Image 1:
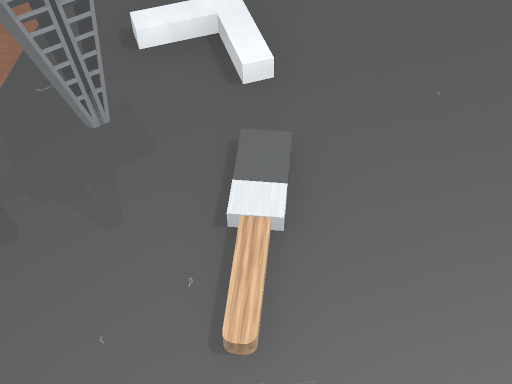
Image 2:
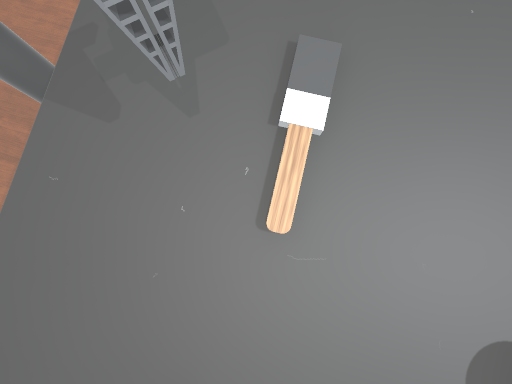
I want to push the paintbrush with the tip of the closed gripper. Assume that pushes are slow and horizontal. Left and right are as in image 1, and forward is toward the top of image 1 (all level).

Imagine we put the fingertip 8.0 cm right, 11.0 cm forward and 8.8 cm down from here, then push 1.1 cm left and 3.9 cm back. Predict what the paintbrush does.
It slides along with almost no turn.
